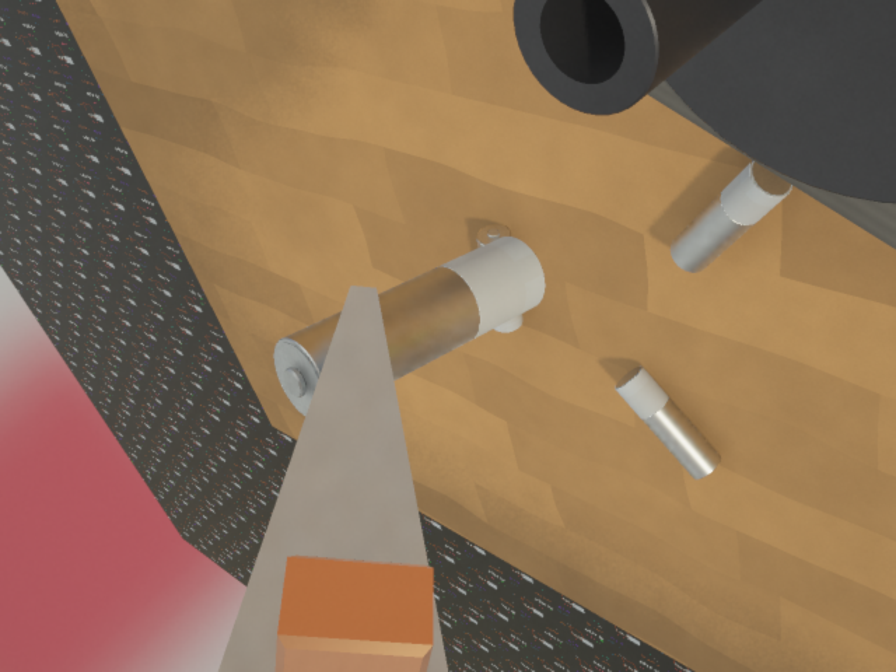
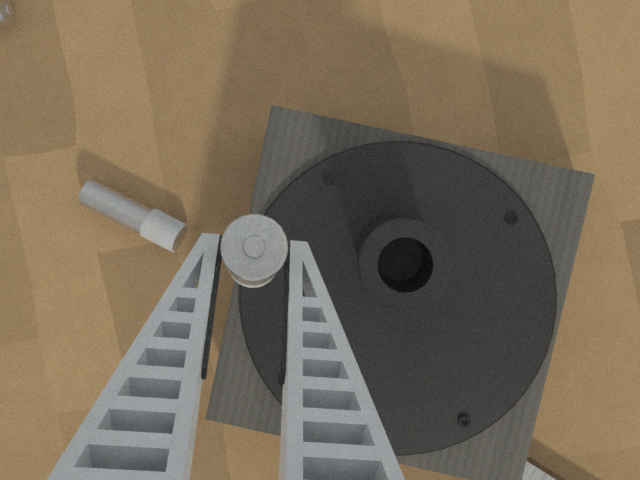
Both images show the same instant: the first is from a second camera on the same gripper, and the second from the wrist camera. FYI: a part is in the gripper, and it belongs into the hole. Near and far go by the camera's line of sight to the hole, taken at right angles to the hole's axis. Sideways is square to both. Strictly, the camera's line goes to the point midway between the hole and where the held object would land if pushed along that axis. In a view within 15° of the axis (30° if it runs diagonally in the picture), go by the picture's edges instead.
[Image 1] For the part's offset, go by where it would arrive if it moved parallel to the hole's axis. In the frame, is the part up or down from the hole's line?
It's down from the line in the frame.

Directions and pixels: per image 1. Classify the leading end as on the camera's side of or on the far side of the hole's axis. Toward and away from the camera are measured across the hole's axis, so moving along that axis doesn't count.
far side

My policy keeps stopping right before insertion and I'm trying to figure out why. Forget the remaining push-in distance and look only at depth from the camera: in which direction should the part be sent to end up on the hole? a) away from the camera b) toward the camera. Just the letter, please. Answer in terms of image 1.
b
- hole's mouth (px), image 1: x=581, y=36
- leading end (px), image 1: x=518, y=272
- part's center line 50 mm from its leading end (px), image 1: x=298, y=380
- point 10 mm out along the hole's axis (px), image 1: x=545, y=61
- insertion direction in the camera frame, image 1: [0.63, -0.56, 0.54]
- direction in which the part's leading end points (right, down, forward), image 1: [0.73, -0.38, 0.57]
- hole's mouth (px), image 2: x=405, y=265
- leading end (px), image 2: x=253, y=262
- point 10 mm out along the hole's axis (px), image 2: x=407, y=268
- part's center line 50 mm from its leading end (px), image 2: x=254, y=247
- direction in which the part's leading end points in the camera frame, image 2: [-0.10, 0.09, 0.99]
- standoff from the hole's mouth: 12.0 mm
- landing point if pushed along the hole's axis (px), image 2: x=258, y=258
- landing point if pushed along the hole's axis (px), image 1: x=554, y=239

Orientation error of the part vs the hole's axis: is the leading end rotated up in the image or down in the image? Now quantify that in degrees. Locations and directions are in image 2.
down, 9°
